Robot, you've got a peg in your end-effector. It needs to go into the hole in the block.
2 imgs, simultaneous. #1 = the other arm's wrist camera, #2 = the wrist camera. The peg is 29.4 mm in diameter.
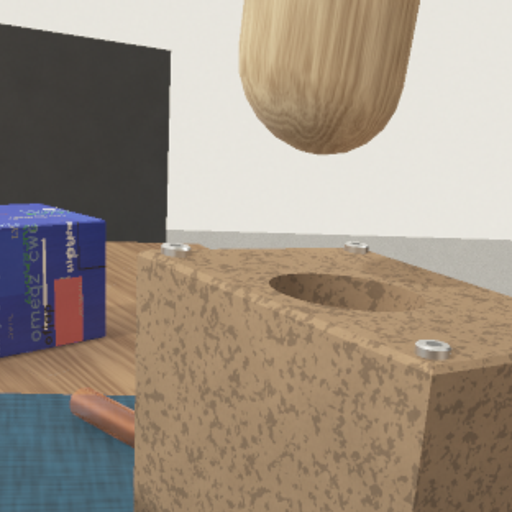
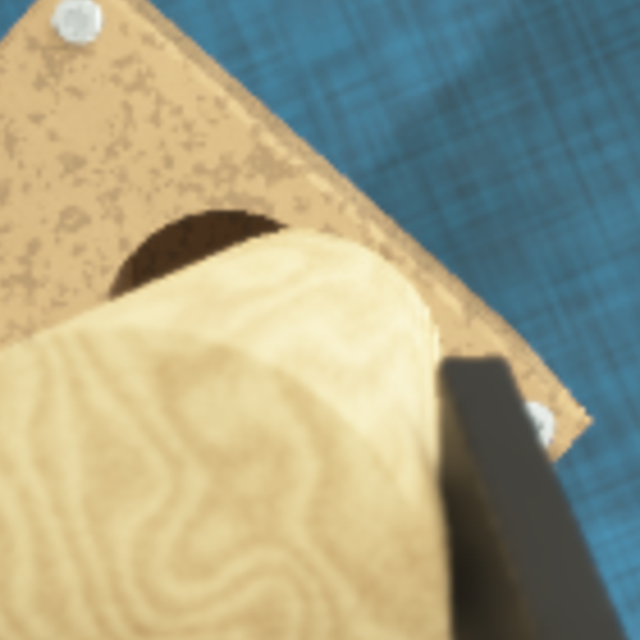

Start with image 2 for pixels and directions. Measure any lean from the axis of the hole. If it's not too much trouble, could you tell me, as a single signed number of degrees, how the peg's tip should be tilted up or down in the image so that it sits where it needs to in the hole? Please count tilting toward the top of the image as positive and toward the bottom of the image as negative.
+3°
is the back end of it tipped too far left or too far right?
left
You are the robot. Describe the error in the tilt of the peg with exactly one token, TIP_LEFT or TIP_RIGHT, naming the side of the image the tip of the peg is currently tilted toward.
TIP_RIGHT
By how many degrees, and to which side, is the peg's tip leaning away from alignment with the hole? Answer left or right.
5 degrees, right
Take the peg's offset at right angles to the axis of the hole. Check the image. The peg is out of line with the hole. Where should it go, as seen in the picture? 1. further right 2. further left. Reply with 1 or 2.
2
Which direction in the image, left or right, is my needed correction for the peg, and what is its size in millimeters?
Left, 9.6 mm
